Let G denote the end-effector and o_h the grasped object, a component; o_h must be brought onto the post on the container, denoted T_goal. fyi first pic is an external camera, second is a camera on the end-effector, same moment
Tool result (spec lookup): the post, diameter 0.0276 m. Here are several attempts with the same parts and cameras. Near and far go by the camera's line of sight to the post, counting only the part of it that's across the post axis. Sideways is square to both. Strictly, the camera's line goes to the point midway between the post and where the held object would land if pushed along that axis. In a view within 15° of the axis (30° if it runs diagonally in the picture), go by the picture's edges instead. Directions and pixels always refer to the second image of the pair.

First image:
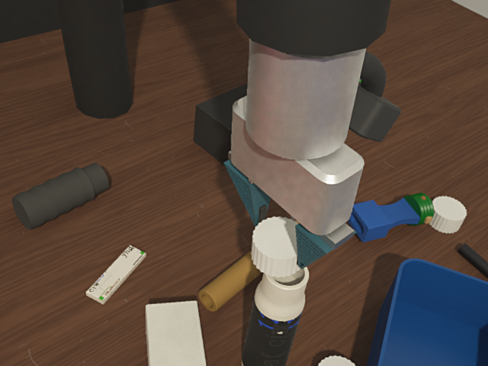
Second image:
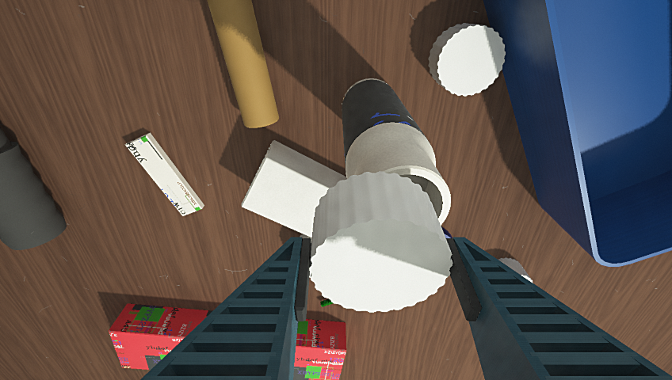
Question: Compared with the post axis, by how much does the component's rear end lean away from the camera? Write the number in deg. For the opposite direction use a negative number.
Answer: +5.5
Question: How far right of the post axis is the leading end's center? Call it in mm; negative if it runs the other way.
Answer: -9
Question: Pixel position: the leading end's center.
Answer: [373, 220]
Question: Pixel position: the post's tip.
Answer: [403, 208]

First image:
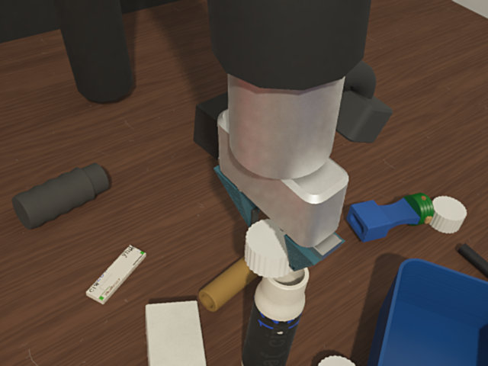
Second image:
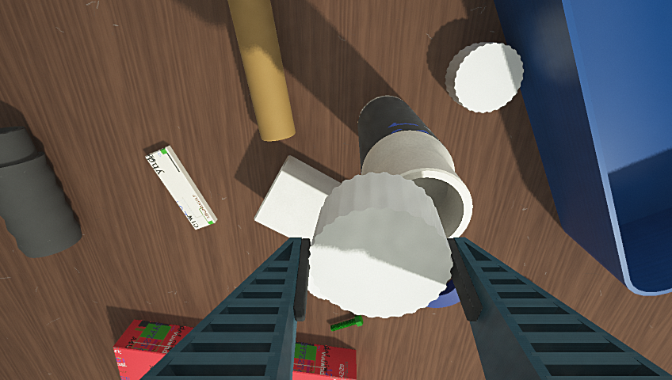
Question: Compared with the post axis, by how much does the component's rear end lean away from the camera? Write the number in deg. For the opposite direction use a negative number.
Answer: +1.5
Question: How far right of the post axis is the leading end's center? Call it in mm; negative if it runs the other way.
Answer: -13
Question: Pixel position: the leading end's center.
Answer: [377, 225]
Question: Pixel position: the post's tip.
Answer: [422, 214]

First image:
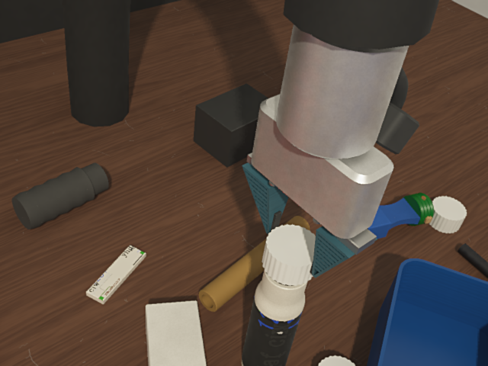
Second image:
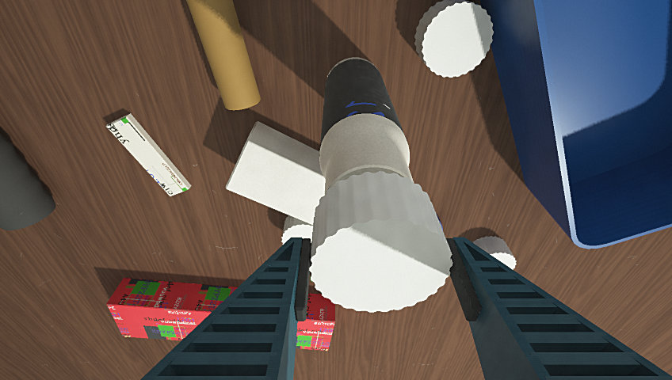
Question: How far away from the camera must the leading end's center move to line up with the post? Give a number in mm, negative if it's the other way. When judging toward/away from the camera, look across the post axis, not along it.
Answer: 0
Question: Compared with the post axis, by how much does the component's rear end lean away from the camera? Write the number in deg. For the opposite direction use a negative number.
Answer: 0.0
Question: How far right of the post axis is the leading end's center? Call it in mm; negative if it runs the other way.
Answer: 0
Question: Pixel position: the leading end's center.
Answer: [373, 220]
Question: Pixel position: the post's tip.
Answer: [370, 205]

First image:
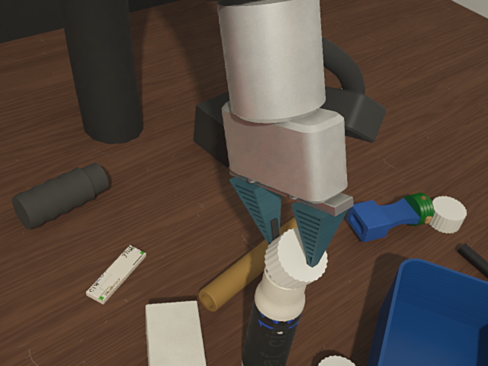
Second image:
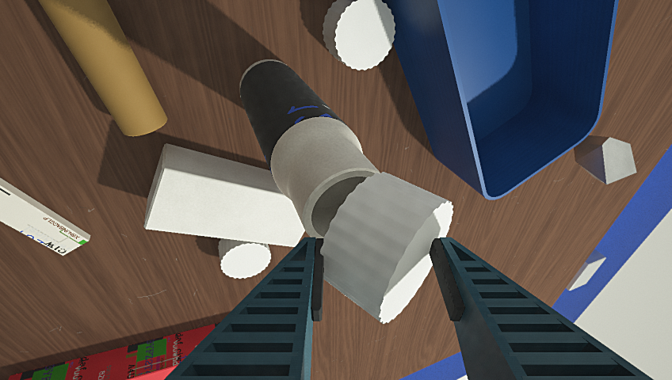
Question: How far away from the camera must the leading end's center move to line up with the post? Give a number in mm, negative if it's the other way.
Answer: 0
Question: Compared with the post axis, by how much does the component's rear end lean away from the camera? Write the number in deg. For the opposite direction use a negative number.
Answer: +13.4
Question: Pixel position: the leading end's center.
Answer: [361, 228]
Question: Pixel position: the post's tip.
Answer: [348, 209]
